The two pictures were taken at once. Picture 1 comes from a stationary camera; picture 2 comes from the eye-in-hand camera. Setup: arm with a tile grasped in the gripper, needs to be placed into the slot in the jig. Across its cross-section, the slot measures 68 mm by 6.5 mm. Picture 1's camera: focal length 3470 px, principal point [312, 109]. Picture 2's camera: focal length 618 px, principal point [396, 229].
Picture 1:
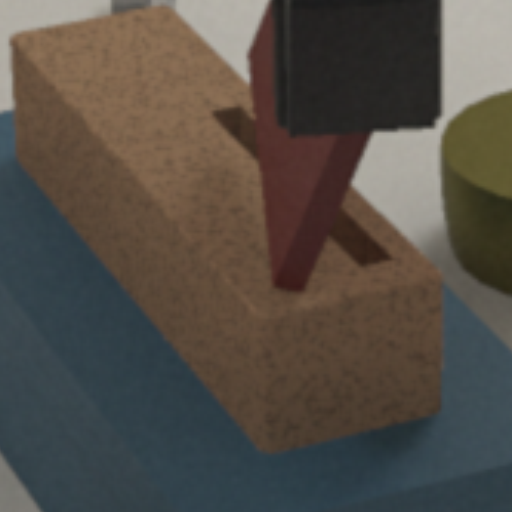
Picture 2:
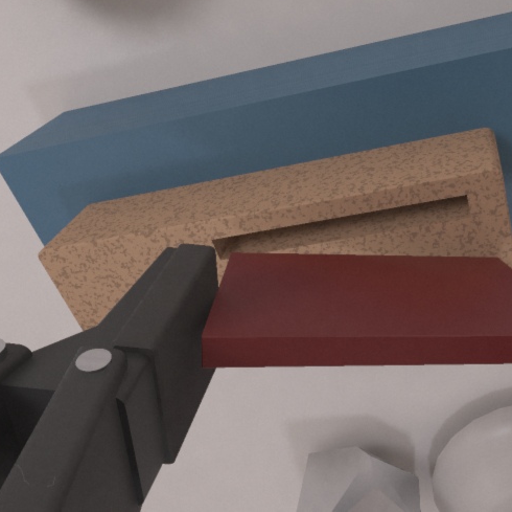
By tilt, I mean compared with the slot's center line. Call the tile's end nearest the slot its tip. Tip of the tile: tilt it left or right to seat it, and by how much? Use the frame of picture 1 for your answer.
Right by 19°
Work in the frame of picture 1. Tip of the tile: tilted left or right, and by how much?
Left by 19°
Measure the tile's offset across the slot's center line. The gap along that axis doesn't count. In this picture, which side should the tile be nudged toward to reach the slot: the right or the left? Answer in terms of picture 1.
It should be nudged toward the right.
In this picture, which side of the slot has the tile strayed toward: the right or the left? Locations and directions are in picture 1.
It has strayed toward the left.
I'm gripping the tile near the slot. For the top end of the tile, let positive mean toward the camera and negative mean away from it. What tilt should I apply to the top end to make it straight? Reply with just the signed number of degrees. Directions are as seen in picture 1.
-10
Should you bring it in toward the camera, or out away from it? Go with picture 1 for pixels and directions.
Out away from it
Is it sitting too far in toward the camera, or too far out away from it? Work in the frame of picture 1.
Too far in toward the camera
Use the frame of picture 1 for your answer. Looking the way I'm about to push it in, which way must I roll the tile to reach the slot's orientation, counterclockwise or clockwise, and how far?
Counterclockwise, 18°.
